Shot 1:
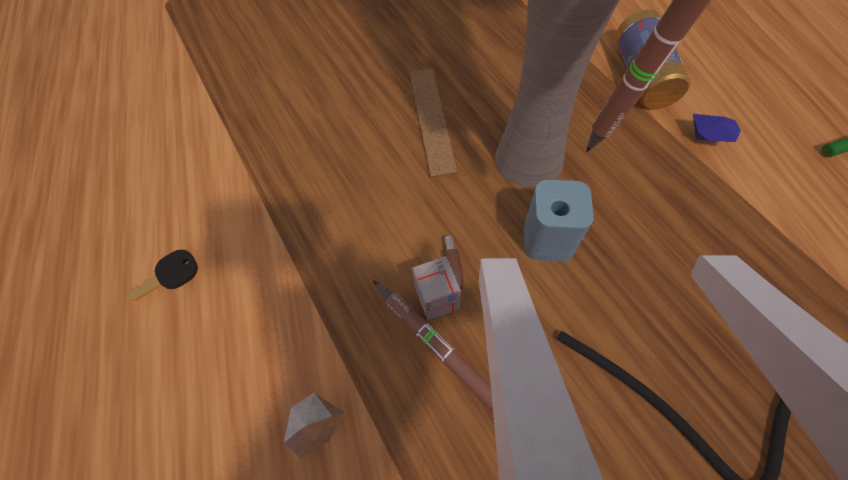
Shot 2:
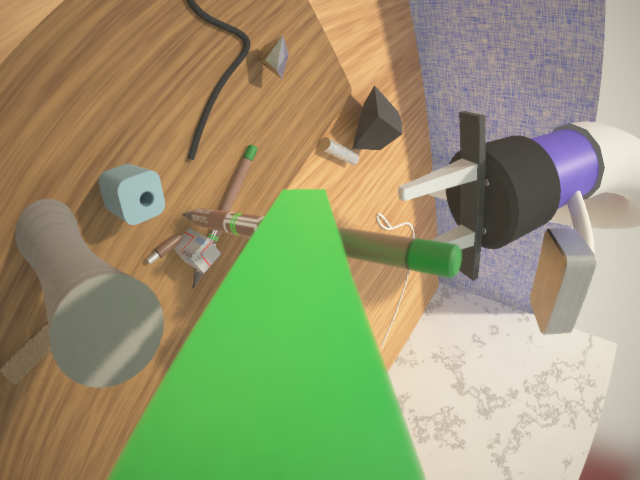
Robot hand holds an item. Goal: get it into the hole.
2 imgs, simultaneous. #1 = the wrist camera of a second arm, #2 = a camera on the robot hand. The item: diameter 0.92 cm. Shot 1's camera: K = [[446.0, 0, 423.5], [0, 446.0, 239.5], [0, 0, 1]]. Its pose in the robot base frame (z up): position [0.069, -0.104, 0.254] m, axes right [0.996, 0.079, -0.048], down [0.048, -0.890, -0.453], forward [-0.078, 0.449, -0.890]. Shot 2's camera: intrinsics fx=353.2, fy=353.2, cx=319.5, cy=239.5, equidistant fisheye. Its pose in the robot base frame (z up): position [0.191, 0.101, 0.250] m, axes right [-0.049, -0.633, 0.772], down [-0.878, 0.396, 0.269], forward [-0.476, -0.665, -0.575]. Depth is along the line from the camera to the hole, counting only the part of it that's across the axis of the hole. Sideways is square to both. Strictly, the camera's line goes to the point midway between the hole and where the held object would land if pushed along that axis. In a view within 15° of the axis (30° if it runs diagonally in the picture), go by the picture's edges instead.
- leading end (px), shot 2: (183, 214)
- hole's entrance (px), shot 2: (146, 199)
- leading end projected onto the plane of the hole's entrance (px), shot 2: (146, 197)
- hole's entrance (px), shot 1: (560, 207)
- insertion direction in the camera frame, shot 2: [-0.77, -0.27, 0.58]
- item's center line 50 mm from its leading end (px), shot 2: (242, 224)
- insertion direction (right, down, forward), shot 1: [0.05, 0.45, 0.89]
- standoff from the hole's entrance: 48.4 mm
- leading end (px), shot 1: (587, 151)
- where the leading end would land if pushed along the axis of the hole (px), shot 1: (562, 207)
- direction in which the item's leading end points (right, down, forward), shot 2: [-0.78, -0.14, 0.61]
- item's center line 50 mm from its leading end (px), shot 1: (646, 64)
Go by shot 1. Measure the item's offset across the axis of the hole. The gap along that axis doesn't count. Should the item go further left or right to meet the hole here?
left
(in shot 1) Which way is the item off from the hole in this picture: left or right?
right
